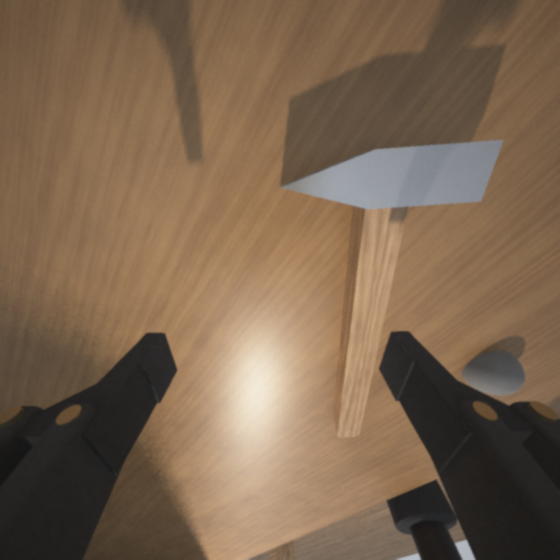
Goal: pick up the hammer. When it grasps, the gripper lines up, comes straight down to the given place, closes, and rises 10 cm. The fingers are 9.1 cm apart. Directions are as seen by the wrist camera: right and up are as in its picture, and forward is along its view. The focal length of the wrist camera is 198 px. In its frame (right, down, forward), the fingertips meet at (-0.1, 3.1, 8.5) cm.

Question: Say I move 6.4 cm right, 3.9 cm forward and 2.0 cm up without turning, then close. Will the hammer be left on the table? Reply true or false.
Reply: false
